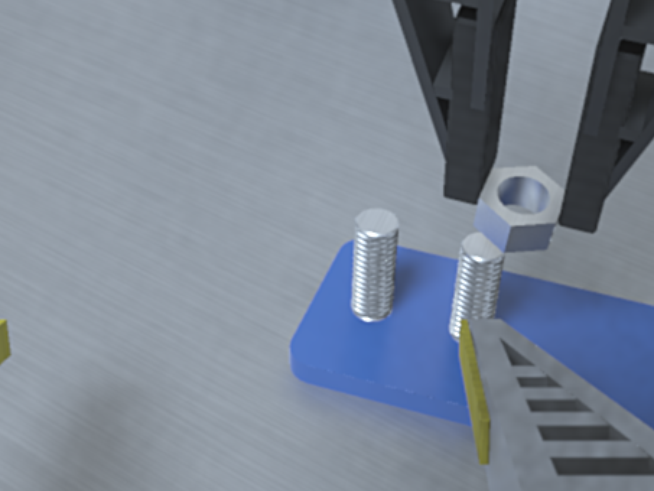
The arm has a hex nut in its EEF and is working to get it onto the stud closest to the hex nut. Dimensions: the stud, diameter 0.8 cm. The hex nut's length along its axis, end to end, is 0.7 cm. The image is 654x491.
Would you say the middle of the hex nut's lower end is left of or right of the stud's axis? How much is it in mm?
Right, 5 mm
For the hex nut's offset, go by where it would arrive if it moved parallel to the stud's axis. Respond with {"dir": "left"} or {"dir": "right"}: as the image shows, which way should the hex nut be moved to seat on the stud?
{"dir": "left"}
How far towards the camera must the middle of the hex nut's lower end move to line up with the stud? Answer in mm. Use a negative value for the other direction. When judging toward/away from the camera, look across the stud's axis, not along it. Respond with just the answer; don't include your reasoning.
-1
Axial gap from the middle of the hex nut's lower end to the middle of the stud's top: 6 mm
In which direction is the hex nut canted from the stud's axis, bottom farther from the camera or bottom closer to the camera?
Farther
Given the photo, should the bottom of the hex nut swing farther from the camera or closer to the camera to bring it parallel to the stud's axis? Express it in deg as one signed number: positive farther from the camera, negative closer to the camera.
-8
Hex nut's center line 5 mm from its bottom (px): [521, 202]
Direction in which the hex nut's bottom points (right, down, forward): [-0.09, 0.59, 0.80]
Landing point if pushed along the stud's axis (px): [510, 252]
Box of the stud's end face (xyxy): [461, 231, 505, 260]
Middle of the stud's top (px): [483, 245]
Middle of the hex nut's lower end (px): [515, 223]
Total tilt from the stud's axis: 9°
